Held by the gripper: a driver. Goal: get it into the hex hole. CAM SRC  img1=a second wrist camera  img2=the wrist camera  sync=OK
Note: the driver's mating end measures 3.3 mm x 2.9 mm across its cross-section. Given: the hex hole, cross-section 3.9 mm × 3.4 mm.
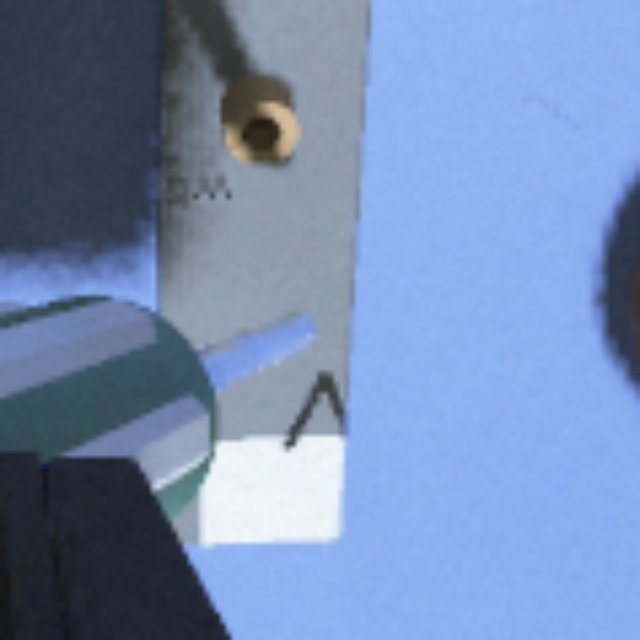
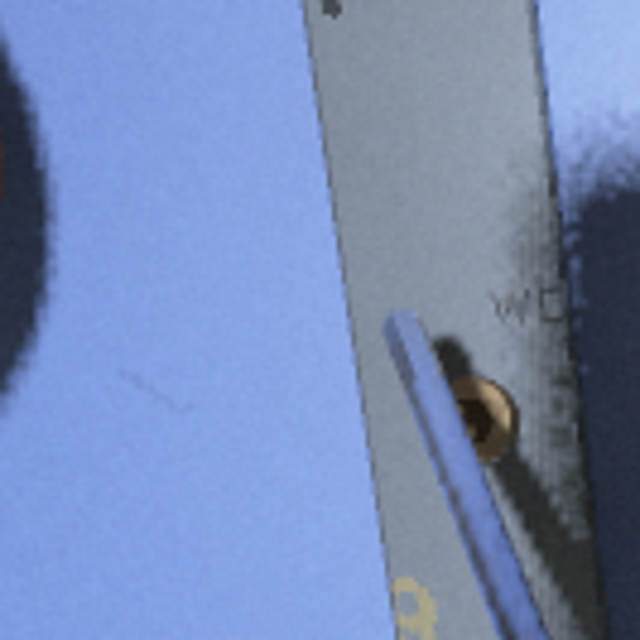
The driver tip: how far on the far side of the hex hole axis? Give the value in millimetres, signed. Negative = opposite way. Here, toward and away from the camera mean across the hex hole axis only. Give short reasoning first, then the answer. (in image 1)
Tip at (297, 329), hex hole at (261, 134)
Gap along the axis ≈ 21.9 mm
Pushed straight in, it lands at (264, 197)
Its miss has a component of 62.2 px away from the camera
Scale that way ≈ 9.25 px/mm
Offset = 62.2 / 9.25 = 6.7 mm
Final answer: 6.7
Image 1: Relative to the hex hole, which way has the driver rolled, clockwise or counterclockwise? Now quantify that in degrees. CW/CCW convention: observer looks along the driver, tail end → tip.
Hard to tell from this view: probably between 24° clockwise and 5° counterclockwise. I'd look again from closer, or from another side.
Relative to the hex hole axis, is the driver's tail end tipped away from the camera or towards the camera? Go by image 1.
Towards
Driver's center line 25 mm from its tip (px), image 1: (248, 351)
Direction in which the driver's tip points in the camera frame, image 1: [0.32, -0.09, 0.94]
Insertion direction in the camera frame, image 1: [0.00, -0.58, 0.82]
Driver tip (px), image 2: (403, 327)
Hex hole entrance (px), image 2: (471, 421)
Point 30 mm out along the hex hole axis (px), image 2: (401, 427)
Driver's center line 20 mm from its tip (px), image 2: (458, 468)
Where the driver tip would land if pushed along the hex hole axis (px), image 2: (454, 331)
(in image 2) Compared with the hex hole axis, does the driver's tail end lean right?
Yes
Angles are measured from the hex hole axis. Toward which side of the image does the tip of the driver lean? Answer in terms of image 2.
Left
